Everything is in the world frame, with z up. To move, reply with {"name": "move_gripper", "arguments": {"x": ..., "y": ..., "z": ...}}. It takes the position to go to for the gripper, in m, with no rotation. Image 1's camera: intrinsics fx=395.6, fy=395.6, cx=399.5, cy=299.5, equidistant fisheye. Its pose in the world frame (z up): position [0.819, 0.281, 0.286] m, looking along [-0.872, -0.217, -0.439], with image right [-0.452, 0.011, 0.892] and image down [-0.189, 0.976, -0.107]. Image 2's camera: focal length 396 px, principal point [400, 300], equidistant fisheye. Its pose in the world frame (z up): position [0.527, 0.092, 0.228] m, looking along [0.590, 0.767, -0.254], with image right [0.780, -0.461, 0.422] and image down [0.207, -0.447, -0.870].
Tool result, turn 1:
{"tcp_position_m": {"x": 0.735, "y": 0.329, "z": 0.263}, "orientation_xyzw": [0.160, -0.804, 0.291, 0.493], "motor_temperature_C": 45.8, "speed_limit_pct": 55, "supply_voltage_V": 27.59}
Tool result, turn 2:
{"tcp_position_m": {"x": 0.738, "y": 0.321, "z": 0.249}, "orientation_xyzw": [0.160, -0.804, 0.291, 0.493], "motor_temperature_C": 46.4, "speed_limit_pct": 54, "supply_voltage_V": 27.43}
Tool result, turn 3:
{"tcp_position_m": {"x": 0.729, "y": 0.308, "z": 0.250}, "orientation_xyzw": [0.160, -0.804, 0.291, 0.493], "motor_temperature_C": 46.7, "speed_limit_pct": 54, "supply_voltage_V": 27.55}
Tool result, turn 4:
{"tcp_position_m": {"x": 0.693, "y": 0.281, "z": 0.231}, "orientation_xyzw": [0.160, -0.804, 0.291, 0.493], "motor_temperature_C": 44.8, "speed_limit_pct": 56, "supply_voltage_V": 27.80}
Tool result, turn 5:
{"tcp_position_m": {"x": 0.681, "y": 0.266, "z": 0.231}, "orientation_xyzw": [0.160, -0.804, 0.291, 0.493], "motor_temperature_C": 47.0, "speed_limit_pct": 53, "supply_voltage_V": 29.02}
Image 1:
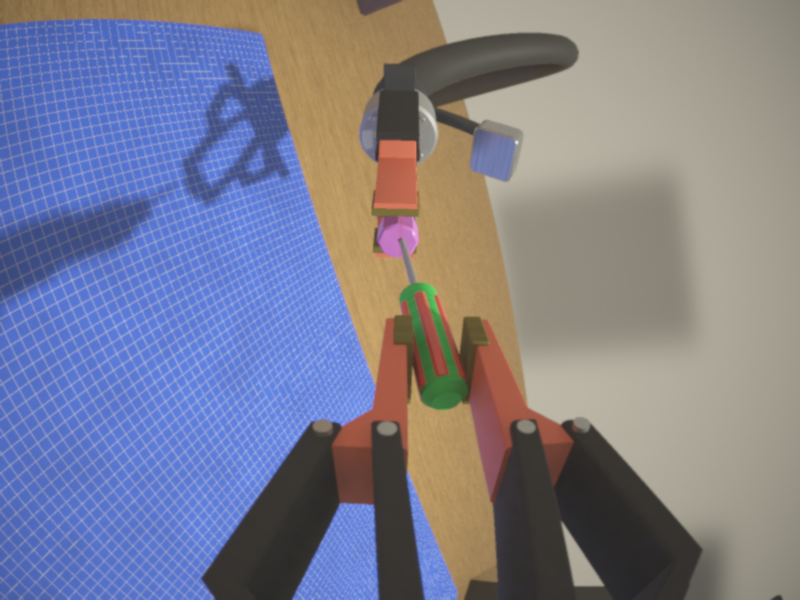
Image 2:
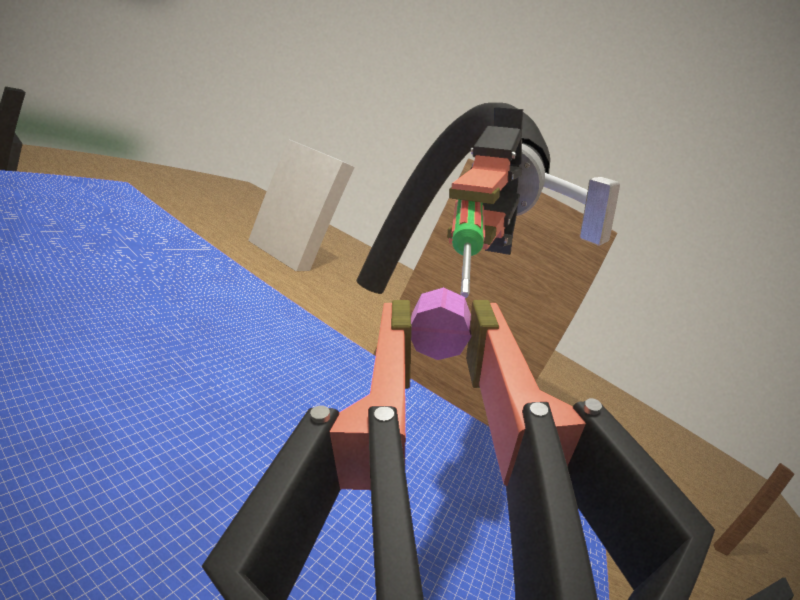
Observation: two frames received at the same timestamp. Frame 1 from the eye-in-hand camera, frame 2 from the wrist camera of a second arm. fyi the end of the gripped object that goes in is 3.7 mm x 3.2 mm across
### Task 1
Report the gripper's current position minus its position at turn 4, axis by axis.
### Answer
{"x": -0.012, "y": -0.015, "z": 0.000}
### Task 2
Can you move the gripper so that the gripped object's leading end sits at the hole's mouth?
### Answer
{"name": "move_gripper", "arguments": {"x": 0.669, "y": 0.261, "z": 0.224}}
